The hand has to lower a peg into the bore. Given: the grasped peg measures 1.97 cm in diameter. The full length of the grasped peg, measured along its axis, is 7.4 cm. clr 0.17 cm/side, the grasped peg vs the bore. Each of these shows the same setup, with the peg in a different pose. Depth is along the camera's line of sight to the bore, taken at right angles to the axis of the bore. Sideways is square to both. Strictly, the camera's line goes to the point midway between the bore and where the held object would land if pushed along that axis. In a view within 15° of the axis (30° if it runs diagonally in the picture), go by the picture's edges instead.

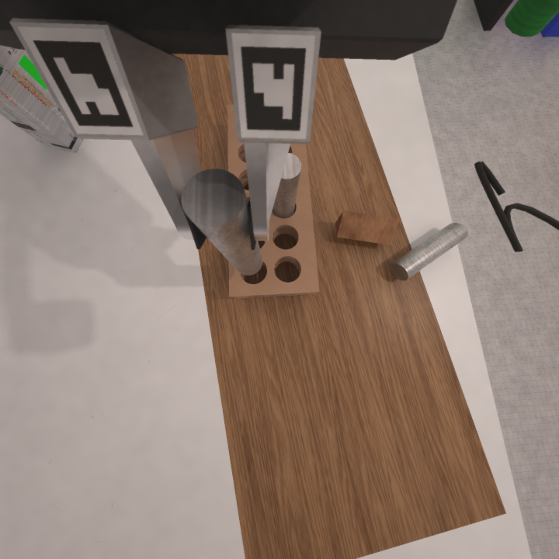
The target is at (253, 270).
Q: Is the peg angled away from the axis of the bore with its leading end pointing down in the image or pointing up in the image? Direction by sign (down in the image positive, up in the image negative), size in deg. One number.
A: 0
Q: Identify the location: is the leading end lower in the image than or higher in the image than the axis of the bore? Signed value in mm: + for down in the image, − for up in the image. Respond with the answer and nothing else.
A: 0
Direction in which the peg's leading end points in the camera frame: [-0.01, 0.18, 0.98]

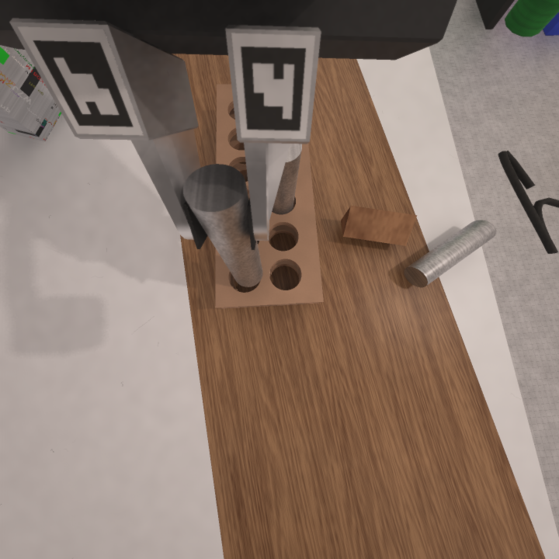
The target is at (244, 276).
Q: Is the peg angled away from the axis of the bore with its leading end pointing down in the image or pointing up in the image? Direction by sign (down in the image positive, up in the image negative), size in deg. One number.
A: 10
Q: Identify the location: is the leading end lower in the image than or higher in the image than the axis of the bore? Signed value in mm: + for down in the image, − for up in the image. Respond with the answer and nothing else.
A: -1
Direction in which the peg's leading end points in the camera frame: [-0.01, 0.34, 0.94]

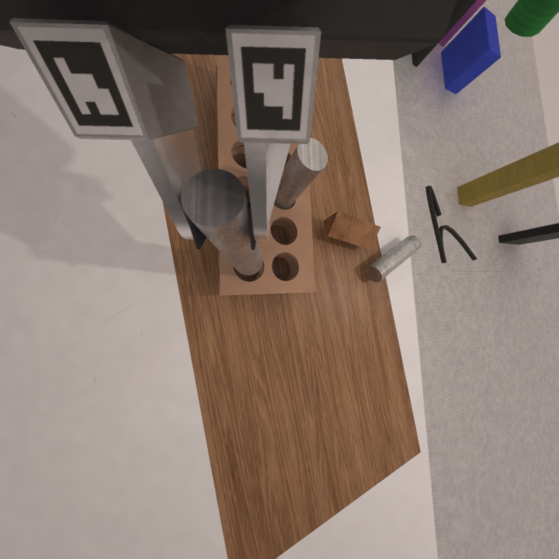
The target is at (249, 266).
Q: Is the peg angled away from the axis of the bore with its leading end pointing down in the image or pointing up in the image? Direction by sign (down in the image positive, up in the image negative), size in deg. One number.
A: 5
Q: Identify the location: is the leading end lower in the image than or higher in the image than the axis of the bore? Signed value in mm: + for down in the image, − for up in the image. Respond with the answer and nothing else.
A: -2
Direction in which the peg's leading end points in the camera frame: [-0.01, 0.18, 0.98]

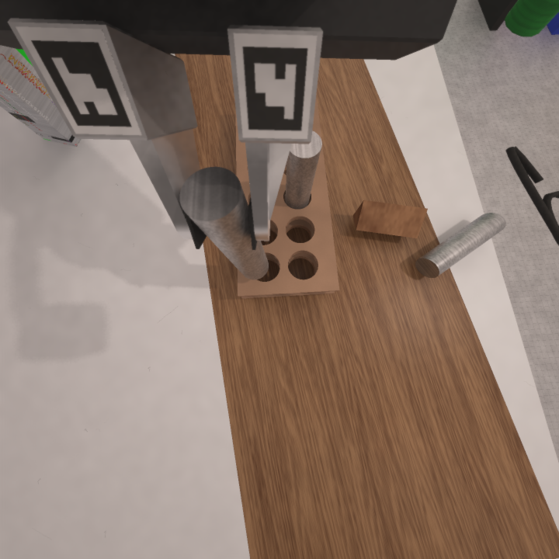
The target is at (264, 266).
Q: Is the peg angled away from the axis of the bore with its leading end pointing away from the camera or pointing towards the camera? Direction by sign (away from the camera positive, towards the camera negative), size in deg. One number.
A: -3
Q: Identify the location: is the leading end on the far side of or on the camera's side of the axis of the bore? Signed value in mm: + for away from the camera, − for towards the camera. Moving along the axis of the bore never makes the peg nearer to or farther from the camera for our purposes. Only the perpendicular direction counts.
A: 0
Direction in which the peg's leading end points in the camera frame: [0.06, 0.24, 0.97]

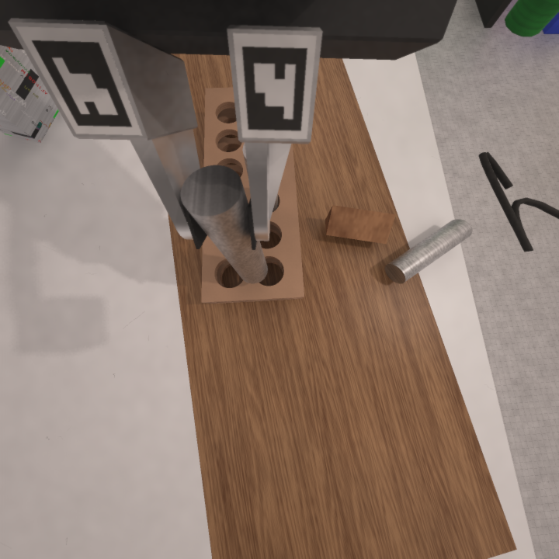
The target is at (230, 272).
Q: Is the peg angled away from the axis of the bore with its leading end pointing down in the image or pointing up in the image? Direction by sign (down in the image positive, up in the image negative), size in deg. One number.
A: 7
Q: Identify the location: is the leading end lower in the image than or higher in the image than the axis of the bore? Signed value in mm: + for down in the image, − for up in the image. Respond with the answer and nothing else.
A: 0
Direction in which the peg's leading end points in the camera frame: [0.05, 0.29, 0.95]

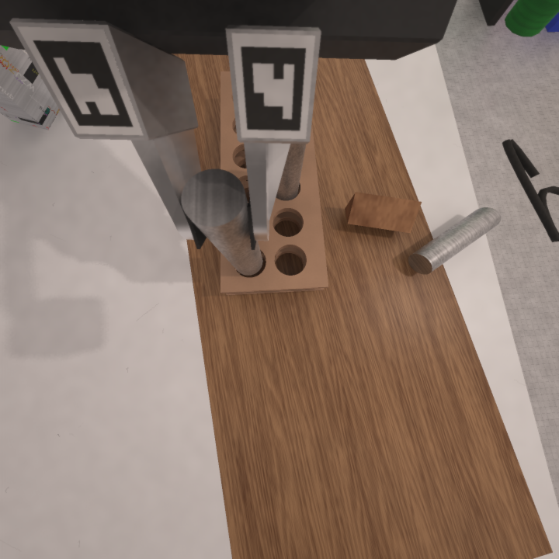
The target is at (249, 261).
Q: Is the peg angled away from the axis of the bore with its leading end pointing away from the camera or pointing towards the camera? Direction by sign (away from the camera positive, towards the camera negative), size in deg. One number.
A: 0
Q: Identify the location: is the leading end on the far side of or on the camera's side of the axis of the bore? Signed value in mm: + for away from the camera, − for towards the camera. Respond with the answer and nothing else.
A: 0
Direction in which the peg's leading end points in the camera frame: [-0.01, 0.18, 0.98]

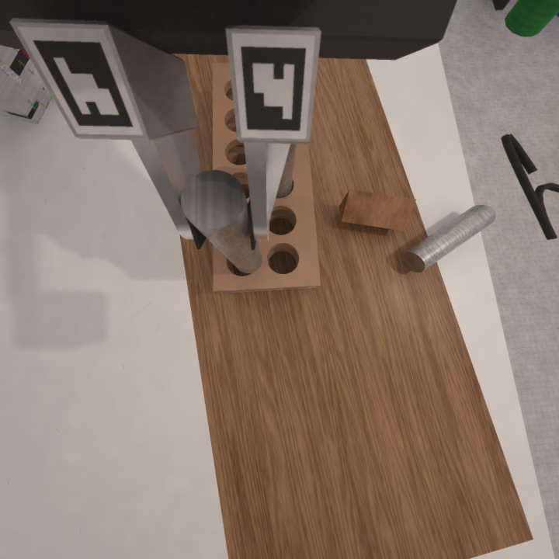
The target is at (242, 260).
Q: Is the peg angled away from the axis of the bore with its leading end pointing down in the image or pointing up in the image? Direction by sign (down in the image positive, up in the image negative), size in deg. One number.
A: 0
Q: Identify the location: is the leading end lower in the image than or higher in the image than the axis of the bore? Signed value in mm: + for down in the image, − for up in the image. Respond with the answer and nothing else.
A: 0
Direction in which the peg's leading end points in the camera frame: [-0.01, 0.15, 0.99]

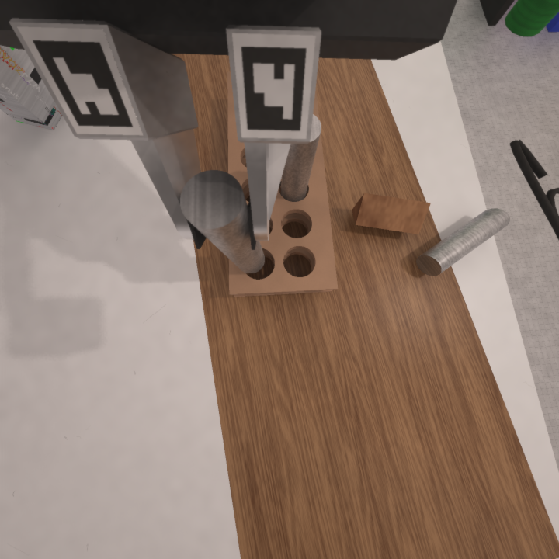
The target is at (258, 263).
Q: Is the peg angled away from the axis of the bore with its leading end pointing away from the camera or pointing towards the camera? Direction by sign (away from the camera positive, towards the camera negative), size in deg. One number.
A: 1
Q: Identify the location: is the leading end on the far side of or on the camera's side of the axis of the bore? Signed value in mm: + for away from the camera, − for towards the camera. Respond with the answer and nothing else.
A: 4
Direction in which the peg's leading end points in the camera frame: [0.01, 0.15, 0.99]
